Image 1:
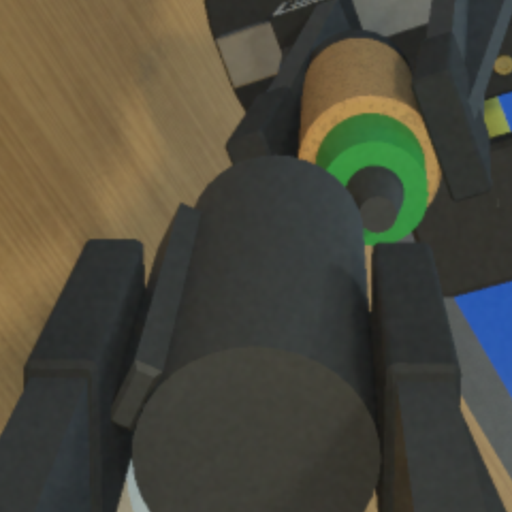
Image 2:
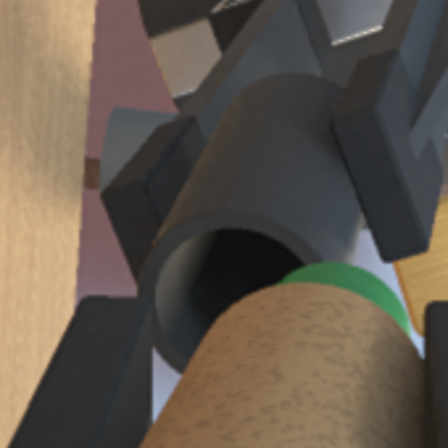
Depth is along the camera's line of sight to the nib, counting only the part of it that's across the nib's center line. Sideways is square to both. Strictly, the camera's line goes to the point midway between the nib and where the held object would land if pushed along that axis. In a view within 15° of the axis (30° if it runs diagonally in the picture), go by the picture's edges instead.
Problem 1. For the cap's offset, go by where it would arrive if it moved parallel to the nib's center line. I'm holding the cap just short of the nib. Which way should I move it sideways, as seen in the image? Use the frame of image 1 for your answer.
Right.
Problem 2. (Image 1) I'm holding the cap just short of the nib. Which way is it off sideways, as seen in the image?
Left.
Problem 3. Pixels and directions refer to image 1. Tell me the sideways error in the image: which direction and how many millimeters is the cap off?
Left, 12.1 mm
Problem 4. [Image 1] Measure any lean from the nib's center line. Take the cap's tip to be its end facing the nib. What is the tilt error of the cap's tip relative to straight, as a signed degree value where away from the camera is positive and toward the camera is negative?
-6°
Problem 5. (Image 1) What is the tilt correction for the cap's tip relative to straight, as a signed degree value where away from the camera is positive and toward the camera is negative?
+6°
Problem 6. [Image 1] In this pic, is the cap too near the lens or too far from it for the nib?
Too far
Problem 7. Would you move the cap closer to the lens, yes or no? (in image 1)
Yes
